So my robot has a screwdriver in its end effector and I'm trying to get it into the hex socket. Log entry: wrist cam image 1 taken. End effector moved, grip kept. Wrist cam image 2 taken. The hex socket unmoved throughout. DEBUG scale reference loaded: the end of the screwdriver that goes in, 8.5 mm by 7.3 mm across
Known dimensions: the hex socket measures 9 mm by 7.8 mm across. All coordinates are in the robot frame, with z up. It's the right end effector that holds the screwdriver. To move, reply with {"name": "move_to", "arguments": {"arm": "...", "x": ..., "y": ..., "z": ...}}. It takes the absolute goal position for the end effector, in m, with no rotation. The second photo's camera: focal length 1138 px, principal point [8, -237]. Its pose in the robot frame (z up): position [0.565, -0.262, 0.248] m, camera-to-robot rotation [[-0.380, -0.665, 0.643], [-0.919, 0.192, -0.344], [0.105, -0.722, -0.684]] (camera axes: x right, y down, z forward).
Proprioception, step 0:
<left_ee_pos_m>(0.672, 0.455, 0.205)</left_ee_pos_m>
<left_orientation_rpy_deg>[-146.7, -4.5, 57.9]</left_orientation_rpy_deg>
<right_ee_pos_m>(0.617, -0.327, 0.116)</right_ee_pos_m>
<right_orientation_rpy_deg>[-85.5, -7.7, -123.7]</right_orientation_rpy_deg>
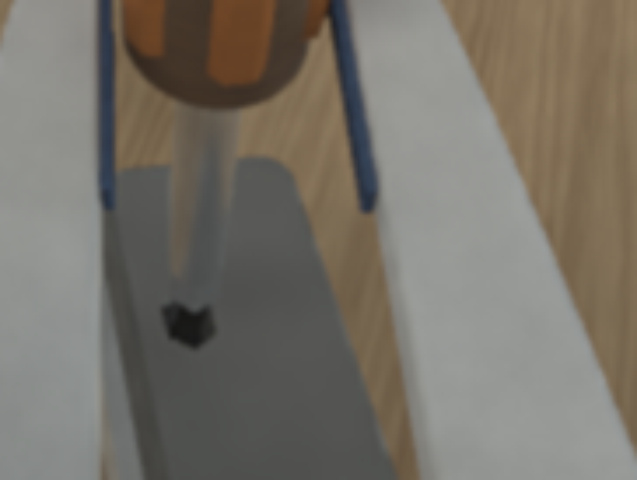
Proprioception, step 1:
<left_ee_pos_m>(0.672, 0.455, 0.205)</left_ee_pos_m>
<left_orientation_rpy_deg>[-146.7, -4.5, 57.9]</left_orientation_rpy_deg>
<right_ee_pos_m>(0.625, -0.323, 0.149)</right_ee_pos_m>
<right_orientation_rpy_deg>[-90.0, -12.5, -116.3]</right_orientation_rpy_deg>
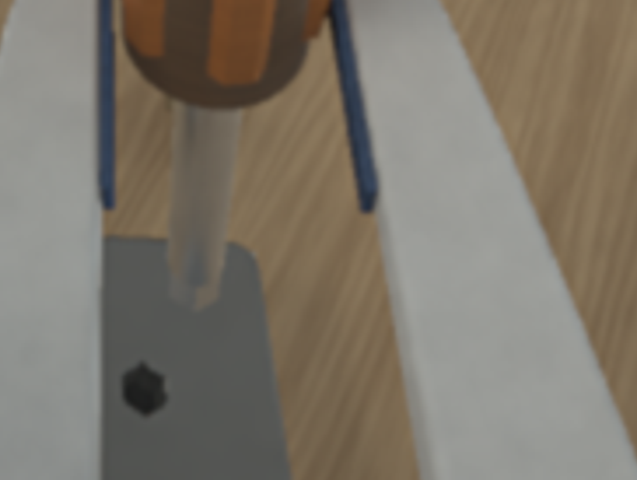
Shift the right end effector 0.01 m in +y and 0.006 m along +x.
{"name": "move_to", "arguments": {"arm": "right", "x": 0.631, "y": -0.313, "z": 0.149}}
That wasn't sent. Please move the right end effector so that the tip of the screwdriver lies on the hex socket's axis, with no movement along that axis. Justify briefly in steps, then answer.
Now at (0.625, -0.323, 0.149)
Move by (-0.001, 0.001, 0.000)
x: 0.625 - 0.001 = 0.624
y: -0.323 + 0.001 = -0.322
z: 0.149 + 0.000 = 0.149
Answer: {"name": "move_to", "arguments": {"arm": "right", "x": 0.624, "y": -0.322, "z": 0.149}}
